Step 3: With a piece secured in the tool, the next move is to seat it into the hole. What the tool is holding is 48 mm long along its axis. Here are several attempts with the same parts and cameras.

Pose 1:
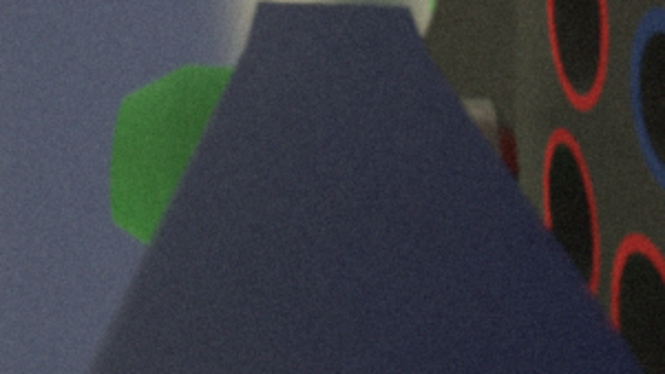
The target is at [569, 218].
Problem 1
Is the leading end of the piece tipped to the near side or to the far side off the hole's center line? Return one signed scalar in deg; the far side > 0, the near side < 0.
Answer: -1
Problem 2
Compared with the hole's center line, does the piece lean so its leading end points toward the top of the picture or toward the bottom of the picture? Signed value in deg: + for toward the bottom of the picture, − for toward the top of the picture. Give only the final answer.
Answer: 6
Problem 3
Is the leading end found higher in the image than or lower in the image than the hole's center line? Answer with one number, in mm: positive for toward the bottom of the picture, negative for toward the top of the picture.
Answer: -5.8
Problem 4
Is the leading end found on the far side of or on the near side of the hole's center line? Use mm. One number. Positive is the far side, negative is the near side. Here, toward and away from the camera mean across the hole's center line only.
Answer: 2.2

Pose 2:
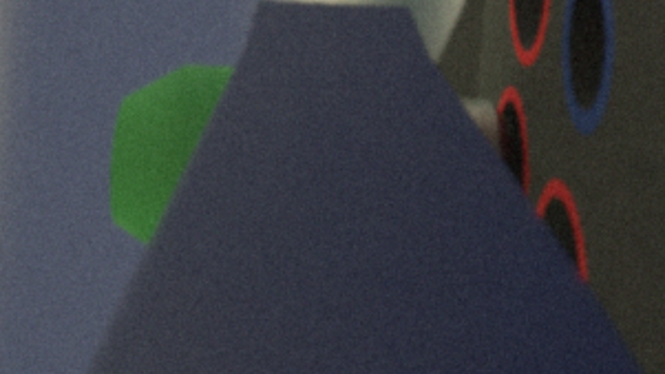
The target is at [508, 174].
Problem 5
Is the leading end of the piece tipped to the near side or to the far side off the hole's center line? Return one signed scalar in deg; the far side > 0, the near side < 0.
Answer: 0
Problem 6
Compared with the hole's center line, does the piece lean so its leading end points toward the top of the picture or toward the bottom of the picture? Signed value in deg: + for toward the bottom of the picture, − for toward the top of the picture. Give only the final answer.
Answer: 0
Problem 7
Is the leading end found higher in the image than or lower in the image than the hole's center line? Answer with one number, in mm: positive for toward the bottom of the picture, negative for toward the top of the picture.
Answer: 0.0
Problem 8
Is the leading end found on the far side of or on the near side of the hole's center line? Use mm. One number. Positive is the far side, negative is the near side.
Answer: 0.0

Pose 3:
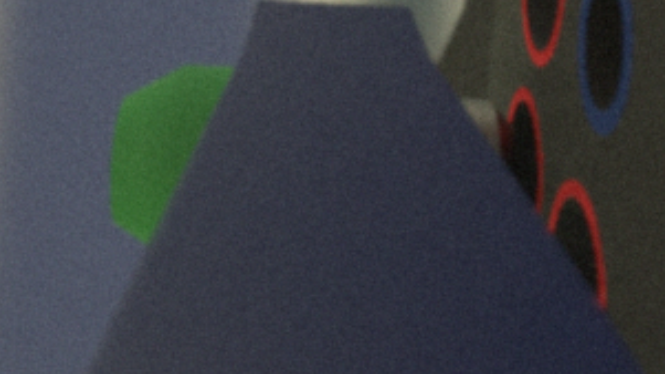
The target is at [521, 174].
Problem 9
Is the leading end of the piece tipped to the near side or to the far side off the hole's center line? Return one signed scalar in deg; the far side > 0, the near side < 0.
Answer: 0
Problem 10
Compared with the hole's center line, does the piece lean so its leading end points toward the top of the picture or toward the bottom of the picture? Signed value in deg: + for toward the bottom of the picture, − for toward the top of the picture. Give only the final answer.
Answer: 0
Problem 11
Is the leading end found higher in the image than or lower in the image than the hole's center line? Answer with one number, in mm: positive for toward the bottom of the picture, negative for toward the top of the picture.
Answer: 0.0
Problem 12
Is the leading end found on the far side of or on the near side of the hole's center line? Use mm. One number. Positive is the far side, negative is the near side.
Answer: 0.0

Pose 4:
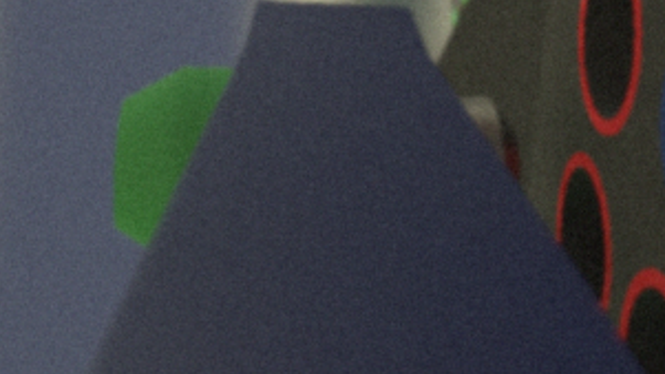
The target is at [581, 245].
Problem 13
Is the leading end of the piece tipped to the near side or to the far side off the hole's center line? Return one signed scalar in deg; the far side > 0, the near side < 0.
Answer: 3
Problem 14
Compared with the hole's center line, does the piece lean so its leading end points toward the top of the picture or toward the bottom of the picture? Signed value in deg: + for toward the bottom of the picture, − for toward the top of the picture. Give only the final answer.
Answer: -1
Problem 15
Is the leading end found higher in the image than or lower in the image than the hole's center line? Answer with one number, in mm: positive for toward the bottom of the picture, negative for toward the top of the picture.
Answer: -8.6
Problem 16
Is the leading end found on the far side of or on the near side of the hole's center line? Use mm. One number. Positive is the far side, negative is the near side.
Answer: 7.2

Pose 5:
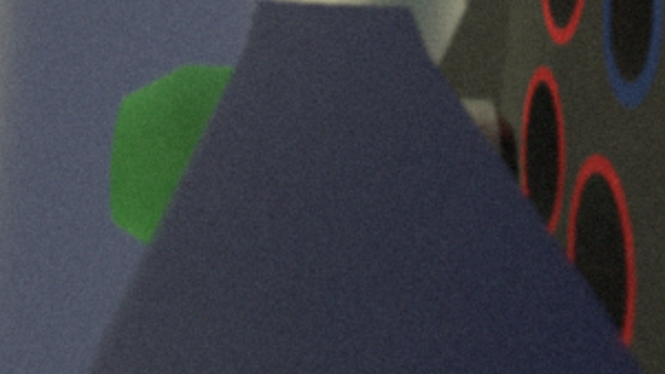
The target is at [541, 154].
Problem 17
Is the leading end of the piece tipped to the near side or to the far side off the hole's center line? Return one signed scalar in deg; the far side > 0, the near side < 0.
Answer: 0
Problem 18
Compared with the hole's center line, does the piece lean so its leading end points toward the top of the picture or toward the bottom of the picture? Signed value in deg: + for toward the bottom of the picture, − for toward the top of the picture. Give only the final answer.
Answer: 0
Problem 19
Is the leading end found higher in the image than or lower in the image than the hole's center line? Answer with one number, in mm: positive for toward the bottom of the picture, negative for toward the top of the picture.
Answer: 2.6
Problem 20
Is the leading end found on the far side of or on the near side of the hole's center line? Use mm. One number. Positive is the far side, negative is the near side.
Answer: 1.4

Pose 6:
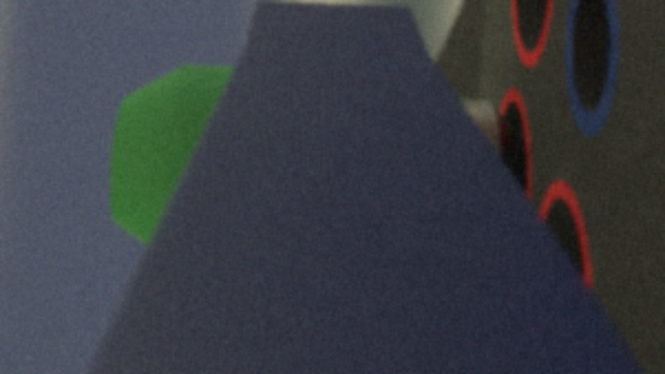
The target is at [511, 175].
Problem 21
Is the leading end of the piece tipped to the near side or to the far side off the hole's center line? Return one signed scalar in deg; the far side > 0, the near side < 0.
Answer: 0
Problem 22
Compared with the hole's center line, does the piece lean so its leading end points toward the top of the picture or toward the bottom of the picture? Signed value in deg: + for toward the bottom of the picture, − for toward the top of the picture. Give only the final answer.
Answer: 0
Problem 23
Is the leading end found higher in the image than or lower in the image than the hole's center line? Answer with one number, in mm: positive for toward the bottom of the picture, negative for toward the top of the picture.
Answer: -0.1
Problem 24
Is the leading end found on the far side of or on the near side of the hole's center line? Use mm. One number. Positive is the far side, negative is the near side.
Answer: -0.1

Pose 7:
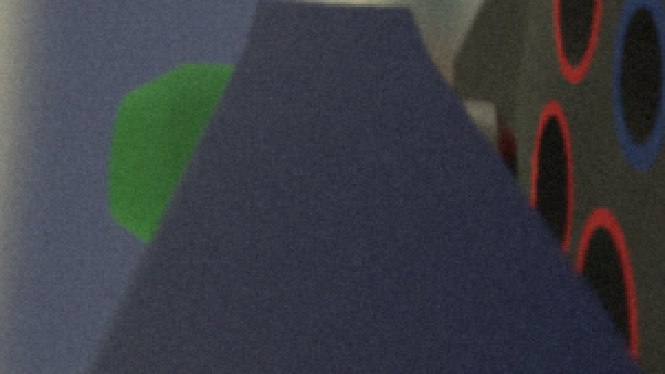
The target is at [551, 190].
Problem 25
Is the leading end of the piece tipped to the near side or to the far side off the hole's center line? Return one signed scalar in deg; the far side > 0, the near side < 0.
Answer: 0
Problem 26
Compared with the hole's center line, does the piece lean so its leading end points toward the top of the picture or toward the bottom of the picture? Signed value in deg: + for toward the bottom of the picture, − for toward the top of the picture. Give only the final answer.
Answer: 0
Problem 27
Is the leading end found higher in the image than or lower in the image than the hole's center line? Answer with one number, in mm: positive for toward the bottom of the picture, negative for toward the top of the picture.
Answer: -1.4
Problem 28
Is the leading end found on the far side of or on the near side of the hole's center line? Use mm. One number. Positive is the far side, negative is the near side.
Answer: 2.4

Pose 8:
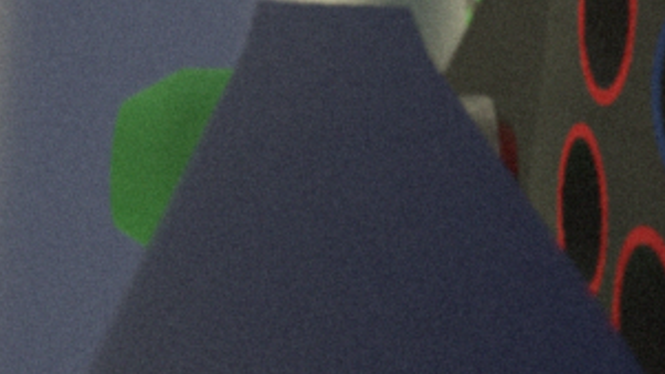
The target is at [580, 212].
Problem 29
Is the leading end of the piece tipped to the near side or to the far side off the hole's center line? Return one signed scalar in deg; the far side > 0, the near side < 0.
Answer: 0
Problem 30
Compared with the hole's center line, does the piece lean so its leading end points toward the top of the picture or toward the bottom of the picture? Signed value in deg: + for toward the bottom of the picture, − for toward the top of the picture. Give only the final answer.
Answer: -1
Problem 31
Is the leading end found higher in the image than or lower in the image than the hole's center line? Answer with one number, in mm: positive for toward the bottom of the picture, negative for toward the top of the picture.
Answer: -4.8
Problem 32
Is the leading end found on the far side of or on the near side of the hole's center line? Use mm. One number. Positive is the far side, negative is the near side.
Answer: 0.9
